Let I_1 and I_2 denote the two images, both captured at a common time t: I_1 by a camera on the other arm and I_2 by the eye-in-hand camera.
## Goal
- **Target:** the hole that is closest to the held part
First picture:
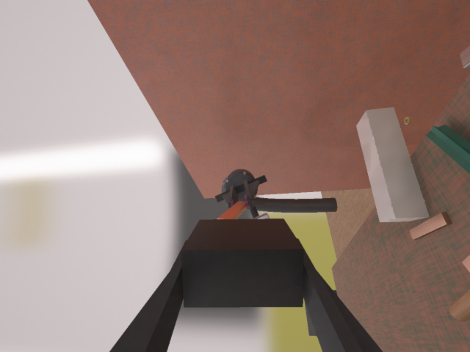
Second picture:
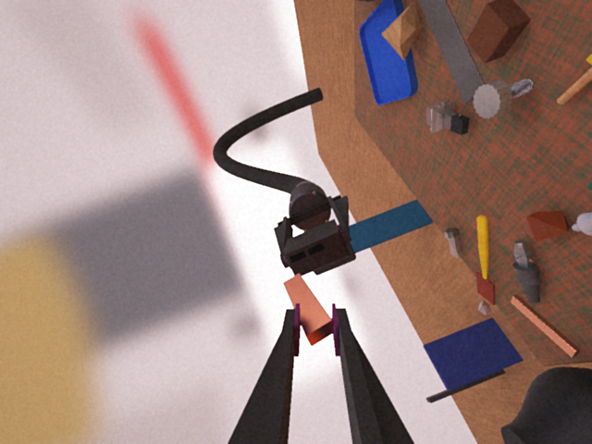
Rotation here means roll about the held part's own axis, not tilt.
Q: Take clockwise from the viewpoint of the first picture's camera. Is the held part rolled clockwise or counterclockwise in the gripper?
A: clockwise

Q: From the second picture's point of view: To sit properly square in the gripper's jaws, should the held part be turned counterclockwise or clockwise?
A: clockwise

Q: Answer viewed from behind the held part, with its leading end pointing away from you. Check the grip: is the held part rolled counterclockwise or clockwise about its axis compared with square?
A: counterclockwise
